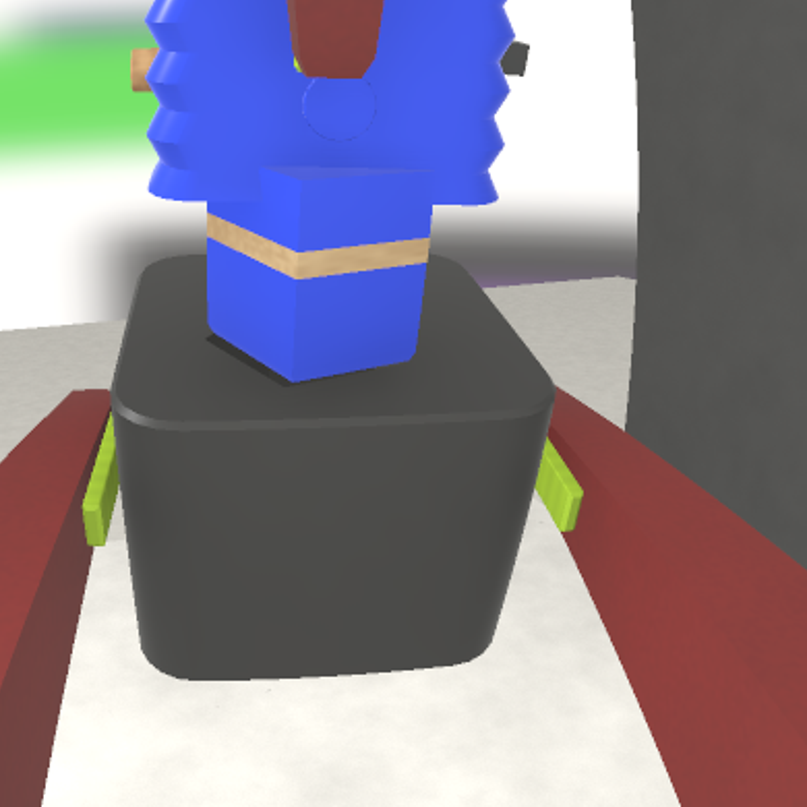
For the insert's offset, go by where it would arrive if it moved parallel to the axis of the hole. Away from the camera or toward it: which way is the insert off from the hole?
toward
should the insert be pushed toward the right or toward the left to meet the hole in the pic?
toward the left
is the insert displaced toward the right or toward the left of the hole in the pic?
toward the right
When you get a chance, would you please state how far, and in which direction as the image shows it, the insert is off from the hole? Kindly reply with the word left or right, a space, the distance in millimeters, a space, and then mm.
right 0.7 mm
